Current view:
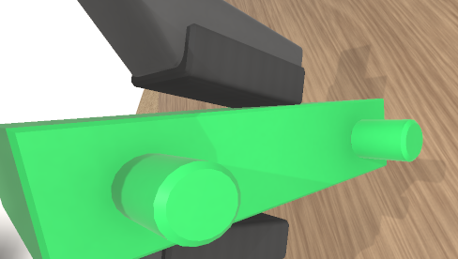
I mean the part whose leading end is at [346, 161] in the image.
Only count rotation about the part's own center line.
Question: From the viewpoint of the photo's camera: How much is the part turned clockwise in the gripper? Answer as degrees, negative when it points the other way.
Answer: -15.4
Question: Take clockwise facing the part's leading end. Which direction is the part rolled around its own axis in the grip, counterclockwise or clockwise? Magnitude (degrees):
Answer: counterclockwise, 15.4°
